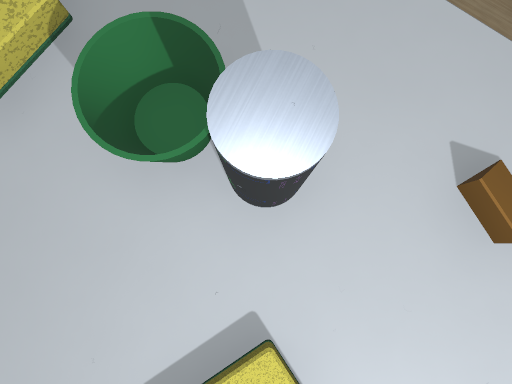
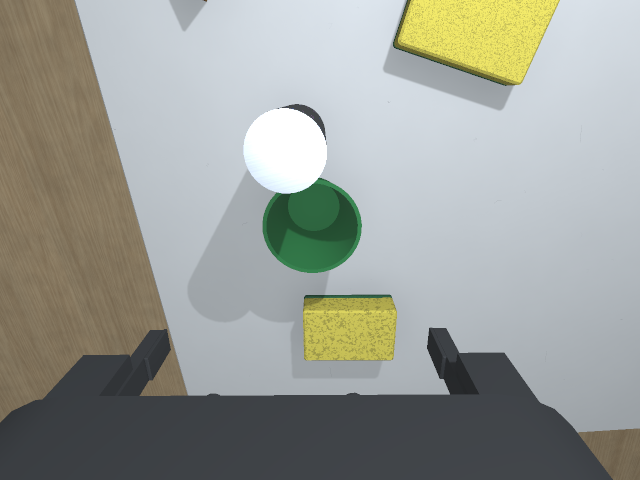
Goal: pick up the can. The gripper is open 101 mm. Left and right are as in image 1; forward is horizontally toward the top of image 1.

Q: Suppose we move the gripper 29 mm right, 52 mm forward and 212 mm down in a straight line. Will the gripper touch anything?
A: No
